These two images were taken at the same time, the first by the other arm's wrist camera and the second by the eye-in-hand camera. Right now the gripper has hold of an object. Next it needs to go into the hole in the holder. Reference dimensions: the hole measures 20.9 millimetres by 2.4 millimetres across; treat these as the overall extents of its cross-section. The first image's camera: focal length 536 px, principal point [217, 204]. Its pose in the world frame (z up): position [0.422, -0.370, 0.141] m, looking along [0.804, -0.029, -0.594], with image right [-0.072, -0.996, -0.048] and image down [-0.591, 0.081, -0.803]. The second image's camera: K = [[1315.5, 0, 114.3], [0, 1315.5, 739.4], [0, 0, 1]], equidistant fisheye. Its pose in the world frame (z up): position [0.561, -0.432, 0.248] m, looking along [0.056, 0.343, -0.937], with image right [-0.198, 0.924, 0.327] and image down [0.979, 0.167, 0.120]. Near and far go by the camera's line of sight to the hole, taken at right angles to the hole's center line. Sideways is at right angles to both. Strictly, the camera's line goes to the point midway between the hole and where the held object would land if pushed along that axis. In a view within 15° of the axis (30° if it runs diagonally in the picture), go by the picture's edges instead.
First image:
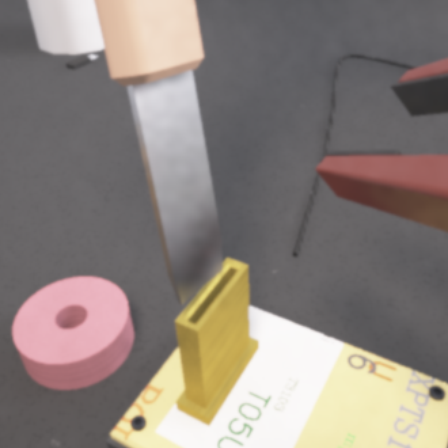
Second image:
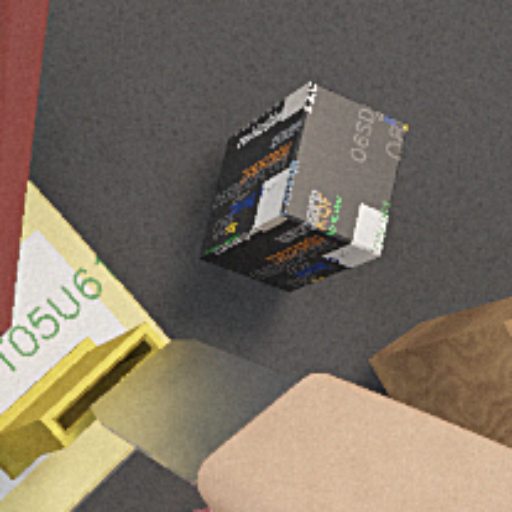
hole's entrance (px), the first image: [213, 291]
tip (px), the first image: [202, 286]
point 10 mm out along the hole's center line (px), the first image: [211, 262]
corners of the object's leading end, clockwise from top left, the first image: [179, 304], [220, 269], [222, 269], [182, 304]
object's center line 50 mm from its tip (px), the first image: [161, 77]
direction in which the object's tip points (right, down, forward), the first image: [0.16, 0.93, 0.33]
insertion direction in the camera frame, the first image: [0.05, 0.80, 0.59]
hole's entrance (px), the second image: [107, 383]
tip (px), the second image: [132, 374]
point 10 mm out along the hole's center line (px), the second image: [127, 374]
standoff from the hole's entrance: 3.9 mm
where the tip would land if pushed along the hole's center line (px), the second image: [124, 378]
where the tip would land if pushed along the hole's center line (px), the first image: [203, 297]
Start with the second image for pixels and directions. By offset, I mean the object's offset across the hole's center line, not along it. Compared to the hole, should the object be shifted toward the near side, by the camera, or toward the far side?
Toward the near side, 3.1 mm.
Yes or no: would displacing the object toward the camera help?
Yes
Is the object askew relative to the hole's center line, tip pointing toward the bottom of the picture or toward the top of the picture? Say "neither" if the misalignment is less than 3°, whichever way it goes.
up
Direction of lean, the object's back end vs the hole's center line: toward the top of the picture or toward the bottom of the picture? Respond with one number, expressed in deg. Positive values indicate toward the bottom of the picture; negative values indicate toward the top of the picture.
+17
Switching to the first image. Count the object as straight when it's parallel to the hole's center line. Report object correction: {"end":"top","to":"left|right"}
{"end":"top","to":"right"}
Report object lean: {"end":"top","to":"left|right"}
{"end":"top","to":"left"}
